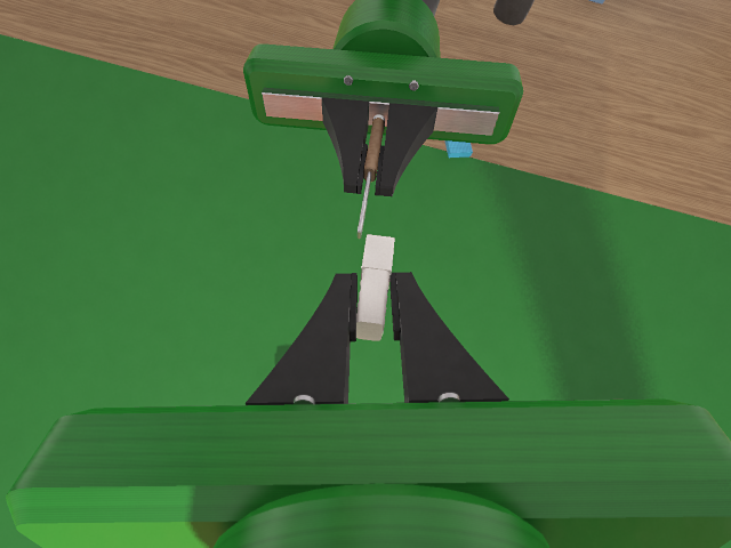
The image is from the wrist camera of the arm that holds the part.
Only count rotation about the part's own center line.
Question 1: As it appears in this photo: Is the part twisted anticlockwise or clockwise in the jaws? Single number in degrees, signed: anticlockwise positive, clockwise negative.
-4.7
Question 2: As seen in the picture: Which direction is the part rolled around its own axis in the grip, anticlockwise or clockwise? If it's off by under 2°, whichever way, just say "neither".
Clockwise
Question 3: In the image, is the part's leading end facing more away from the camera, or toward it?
Away
